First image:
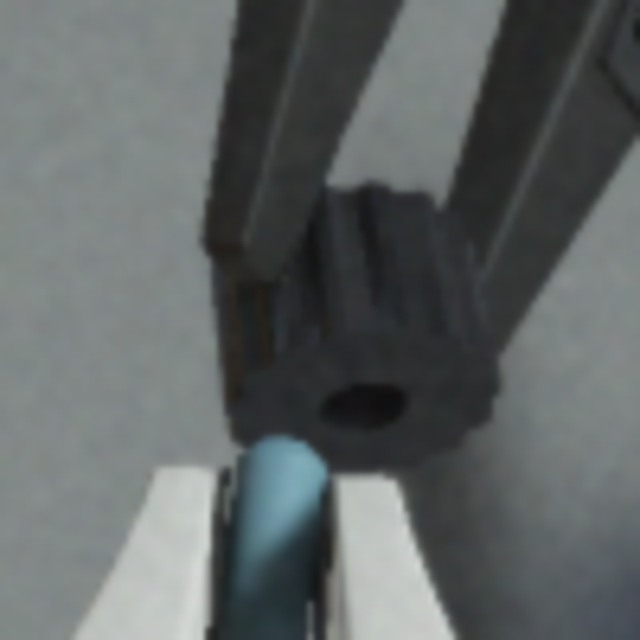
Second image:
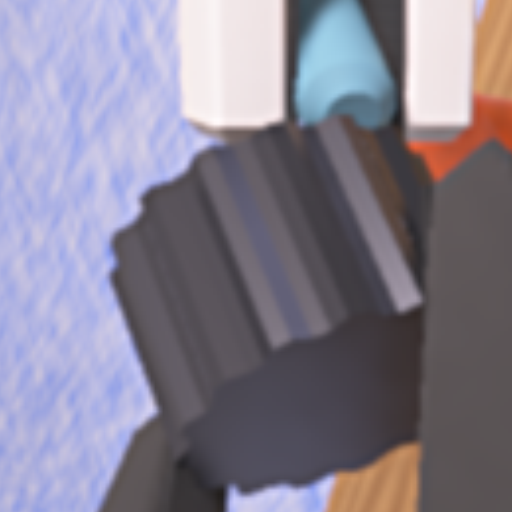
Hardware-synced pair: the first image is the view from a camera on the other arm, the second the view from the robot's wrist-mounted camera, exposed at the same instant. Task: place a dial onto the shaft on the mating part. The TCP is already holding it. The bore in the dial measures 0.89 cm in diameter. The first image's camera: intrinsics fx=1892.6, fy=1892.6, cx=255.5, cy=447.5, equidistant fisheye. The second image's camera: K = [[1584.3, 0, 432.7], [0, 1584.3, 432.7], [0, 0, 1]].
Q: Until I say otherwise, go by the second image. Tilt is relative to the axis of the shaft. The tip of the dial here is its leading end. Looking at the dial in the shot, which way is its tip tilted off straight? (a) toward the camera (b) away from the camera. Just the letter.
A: a
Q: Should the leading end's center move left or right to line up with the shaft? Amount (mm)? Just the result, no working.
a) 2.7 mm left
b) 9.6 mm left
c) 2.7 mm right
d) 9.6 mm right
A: d
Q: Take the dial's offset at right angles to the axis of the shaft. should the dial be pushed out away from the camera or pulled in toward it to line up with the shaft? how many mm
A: pulled in toward the camera, 2.8 mm
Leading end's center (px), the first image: (364, 407)
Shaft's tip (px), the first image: (282, 446)
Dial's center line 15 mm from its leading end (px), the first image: (345, 287)
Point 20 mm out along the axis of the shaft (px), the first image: (303, 253)
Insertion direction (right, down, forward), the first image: [-0.11, 0.95, -0.28]
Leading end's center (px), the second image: (270, 226)
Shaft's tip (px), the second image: (352, 116)
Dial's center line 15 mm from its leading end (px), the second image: (333, 375)
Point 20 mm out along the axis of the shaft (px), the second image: (410, 266)
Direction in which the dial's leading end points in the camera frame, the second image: [-0.37, -0.85, 0.38]
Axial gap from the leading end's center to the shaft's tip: 6.8 mm
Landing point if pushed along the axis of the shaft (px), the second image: (255, 177)
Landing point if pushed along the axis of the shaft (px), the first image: (357, 472)
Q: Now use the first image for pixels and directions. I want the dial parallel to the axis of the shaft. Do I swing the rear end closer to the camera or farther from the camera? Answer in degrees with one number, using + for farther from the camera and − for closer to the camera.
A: -16
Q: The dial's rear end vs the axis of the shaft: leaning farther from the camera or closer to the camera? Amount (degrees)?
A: Farther, 16°
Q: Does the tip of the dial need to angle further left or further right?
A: Further left
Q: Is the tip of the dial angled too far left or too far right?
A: Too far right
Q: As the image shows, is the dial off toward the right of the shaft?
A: Yes
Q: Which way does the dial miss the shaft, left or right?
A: right
